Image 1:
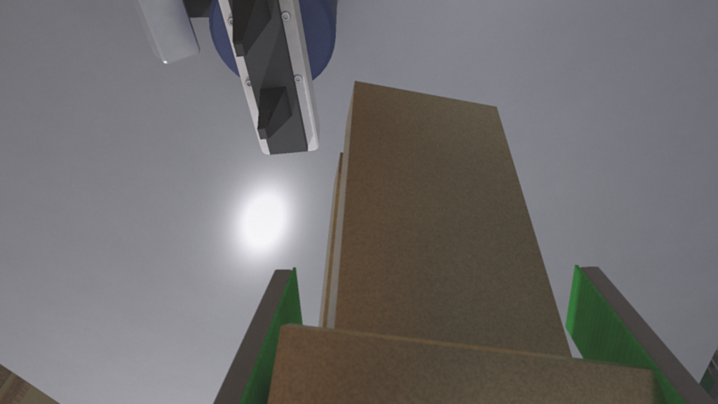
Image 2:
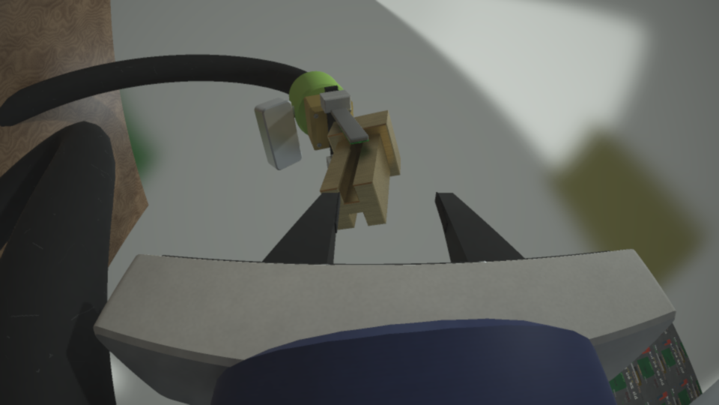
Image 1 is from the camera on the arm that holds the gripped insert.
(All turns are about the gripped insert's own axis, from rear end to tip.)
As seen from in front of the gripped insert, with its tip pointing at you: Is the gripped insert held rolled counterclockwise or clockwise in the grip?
counterclockwise
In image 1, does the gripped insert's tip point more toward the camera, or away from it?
away
